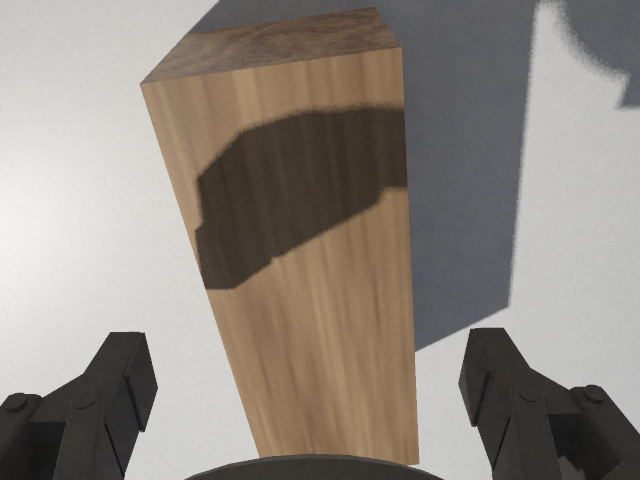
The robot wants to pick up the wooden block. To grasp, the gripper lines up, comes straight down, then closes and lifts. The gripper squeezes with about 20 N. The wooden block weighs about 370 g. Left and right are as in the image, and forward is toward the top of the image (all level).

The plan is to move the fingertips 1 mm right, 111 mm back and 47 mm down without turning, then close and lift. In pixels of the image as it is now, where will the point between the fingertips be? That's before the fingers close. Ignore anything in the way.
[312, 453]

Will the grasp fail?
Yes

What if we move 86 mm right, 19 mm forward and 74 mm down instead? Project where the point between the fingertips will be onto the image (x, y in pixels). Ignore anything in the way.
[531, 177]

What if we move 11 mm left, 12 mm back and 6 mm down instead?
[272, 371]

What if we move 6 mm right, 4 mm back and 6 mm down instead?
[329, 353]

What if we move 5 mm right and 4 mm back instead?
[328, 369]

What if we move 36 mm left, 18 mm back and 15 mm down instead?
[198, 366]

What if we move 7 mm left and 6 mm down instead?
[285, 344]

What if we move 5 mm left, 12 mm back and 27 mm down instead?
[295, 324]
